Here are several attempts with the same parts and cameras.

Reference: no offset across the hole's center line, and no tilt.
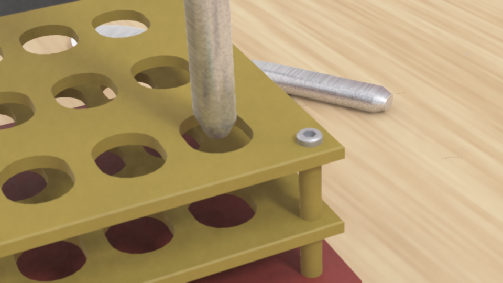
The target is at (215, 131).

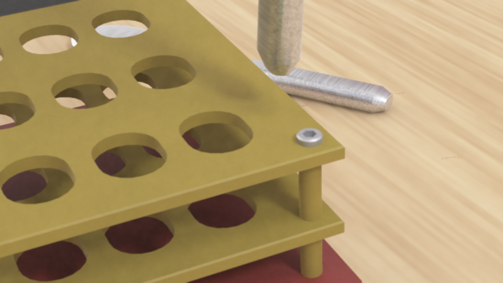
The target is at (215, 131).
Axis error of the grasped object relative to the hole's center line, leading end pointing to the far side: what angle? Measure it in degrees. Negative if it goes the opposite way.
+3
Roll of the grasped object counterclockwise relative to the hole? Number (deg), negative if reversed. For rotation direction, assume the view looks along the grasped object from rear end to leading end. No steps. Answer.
+1
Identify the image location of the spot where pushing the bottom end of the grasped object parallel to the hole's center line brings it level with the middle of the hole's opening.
(279, 109)

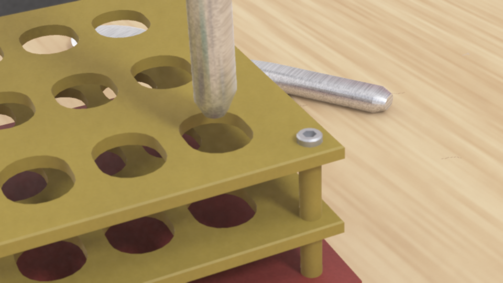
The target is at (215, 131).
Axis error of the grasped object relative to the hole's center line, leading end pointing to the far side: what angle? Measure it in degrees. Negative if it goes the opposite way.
0
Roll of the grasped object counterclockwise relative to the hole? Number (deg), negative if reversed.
-42
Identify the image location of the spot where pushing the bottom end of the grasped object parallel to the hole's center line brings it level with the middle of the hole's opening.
(218, 131)
